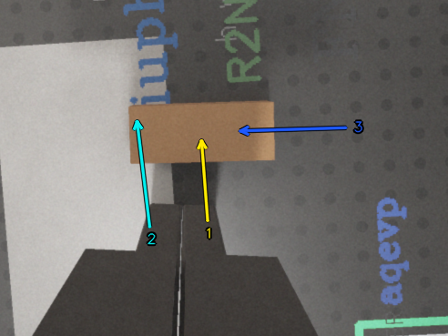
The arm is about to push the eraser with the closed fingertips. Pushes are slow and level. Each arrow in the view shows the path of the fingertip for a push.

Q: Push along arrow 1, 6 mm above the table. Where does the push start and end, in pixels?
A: From [207, 220] to [201, 140]

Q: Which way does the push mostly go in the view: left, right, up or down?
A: up

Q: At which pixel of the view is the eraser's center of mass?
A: [200, 131]

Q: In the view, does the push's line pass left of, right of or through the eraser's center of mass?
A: Through it

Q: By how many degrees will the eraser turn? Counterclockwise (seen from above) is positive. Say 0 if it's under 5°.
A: 0
